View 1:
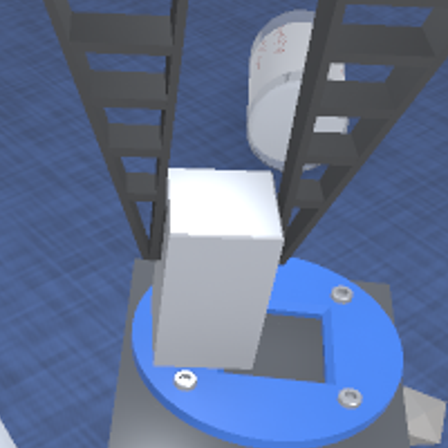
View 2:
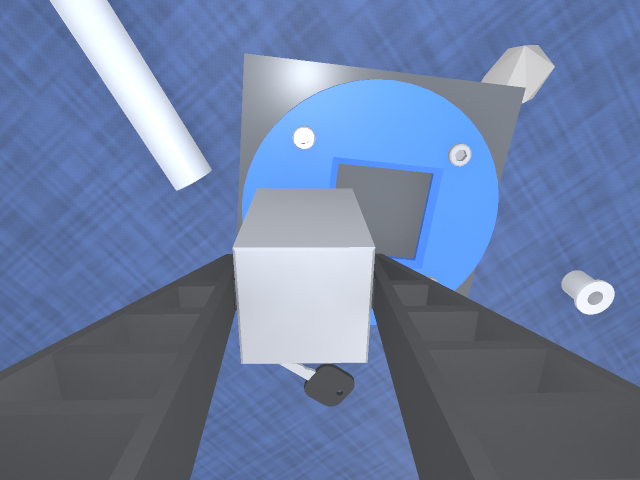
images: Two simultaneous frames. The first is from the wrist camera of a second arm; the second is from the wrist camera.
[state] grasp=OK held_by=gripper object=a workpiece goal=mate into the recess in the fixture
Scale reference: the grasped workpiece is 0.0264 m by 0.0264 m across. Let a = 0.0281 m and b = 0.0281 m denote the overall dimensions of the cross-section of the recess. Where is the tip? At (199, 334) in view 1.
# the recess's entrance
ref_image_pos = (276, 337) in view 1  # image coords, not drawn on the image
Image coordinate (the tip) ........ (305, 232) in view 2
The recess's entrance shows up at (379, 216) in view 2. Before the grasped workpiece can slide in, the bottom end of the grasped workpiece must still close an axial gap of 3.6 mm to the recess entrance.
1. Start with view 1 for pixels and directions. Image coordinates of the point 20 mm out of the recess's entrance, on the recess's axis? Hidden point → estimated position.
(291, 282)
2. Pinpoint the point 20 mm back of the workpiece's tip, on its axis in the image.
(209, 277)
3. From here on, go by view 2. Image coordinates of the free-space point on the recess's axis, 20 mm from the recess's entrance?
(392, 241)
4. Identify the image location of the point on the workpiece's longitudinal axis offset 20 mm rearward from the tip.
(304, 261)
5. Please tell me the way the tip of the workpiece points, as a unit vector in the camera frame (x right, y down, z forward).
[-0.03, -0.38, 0.92]
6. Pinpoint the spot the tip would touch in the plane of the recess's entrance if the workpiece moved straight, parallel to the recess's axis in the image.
(305, 227)
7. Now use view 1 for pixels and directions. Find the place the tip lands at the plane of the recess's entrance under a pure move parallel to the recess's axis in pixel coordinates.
(198, 344)
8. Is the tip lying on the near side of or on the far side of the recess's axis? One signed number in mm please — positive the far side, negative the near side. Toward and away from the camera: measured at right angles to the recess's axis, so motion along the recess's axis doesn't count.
-8.6
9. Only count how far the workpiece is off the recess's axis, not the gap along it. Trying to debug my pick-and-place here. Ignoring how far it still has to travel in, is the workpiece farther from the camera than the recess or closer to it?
Closer
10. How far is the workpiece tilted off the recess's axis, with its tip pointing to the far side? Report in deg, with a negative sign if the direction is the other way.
0
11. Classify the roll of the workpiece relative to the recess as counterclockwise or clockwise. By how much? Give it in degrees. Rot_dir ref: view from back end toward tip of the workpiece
6° counterclockwise
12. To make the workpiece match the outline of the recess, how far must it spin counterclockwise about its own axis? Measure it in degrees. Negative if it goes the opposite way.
-6
